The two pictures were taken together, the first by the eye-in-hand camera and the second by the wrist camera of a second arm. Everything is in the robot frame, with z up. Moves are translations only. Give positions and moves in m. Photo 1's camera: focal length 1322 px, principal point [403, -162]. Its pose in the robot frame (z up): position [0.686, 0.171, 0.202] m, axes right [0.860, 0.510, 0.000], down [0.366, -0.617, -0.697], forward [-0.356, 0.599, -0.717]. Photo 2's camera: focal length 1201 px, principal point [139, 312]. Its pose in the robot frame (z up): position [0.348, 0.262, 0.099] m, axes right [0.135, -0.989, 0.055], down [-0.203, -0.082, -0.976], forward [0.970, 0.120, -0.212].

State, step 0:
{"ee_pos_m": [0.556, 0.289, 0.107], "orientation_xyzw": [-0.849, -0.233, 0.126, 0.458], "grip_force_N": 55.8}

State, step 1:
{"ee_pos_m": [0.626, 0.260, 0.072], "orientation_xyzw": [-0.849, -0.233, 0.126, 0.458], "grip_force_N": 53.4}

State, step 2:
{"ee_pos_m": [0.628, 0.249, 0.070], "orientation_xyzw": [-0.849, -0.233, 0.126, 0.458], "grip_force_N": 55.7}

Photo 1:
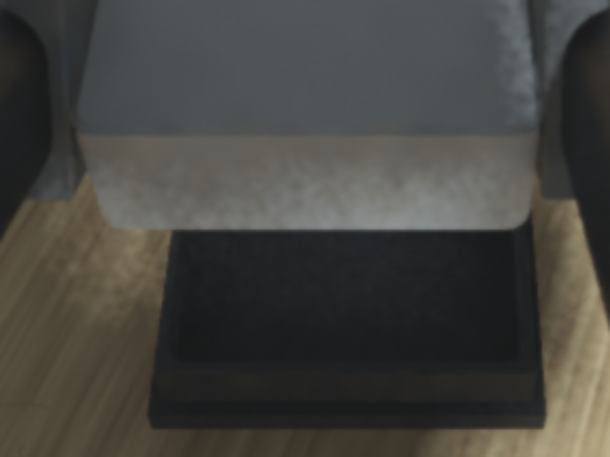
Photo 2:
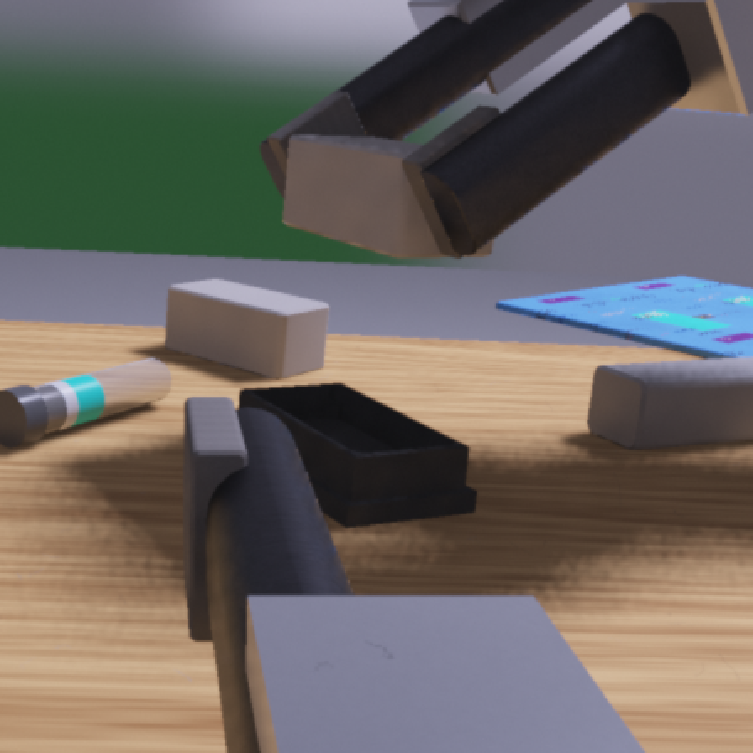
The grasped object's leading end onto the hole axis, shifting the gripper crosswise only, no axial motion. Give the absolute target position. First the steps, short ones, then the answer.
Now at [0.628, 0.249, 0.070]
Move by [0.000, 0.004, 0.000]
x: 0.628 + 0.000 = 0.628
y: 0.249 + 0.004 = 0.253
z: 0.070 + 0.000 = 0.070
So: [0.628, 0.253, 0.070]

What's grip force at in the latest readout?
55.7 N

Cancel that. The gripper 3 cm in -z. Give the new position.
[0.628, 0.249, 0.040]
